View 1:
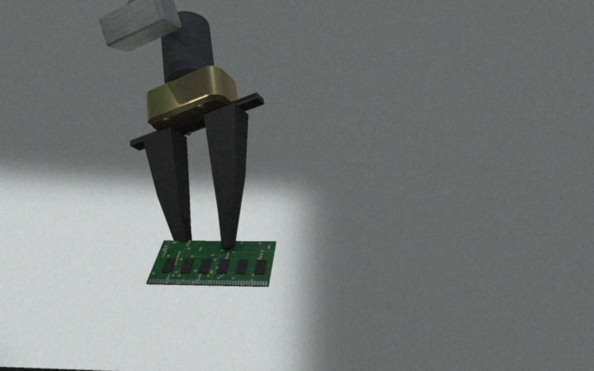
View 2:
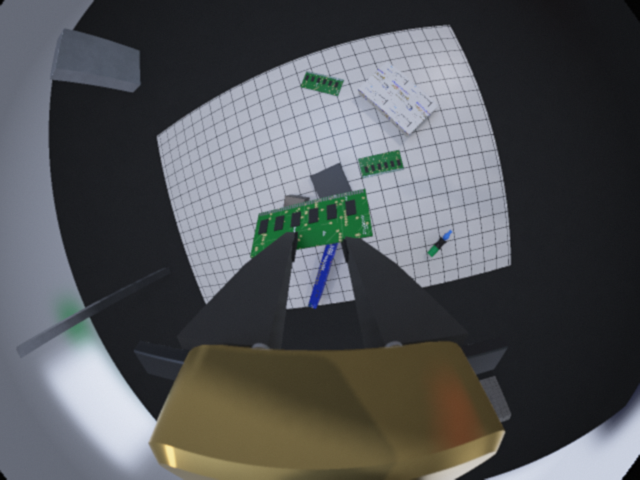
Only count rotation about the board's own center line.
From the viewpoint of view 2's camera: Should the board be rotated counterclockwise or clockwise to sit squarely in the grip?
clockwise
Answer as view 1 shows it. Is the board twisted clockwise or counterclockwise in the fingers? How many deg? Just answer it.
clockwise, 20 degrees
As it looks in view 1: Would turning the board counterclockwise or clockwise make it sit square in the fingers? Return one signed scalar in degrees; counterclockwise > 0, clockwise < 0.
+20
